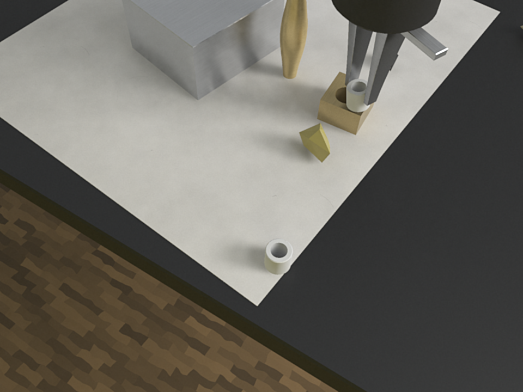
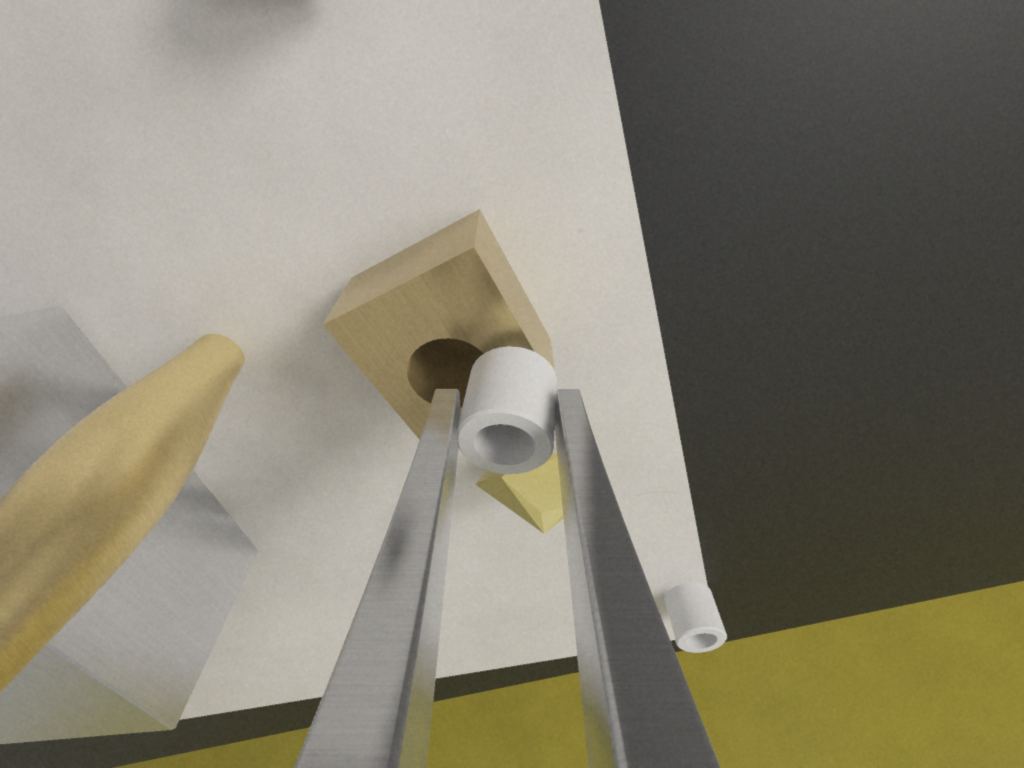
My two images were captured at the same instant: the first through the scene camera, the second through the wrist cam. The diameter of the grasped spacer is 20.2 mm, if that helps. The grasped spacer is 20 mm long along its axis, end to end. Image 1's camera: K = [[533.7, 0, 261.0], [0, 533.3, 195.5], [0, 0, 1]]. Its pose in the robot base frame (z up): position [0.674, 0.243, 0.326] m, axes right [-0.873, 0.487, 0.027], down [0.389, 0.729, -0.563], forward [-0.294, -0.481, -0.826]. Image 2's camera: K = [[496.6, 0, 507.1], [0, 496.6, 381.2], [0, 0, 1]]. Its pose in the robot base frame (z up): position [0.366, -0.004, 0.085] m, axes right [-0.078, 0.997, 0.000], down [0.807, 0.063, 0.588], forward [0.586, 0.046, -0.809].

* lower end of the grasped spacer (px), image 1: [358, 103]
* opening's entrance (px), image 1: [346, 95]
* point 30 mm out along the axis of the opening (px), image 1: [352, 69]
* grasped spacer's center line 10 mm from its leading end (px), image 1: [358, 95]
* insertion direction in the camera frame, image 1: [-0.03, 0.56, 0.83]
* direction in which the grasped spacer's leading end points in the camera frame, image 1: [0.12, 0.58, 0.81]
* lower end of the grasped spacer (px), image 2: [513, 380]
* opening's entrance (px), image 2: [450, 375]
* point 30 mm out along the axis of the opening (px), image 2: [435, 466]
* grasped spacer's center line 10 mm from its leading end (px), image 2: [509, 411]
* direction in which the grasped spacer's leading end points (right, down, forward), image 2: [0.10, -0.67, 0.74]
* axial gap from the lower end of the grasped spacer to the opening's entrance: 3 mm
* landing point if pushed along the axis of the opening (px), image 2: [513, 374]
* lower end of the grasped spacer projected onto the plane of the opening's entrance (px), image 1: [357, 105]

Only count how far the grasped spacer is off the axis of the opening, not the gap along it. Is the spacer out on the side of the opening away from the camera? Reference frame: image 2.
No

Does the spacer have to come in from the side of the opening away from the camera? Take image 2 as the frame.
No

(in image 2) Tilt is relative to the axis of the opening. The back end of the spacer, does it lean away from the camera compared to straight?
Yes

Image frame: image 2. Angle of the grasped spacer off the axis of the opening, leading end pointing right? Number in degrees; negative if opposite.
5.3

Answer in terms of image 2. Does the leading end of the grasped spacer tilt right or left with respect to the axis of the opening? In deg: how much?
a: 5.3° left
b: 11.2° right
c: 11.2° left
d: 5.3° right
d

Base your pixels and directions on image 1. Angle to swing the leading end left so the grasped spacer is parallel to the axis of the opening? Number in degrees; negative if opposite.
8.6

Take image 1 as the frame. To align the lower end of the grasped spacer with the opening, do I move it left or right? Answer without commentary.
left

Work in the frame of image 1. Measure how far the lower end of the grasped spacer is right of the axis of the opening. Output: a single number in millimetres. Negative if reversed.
12
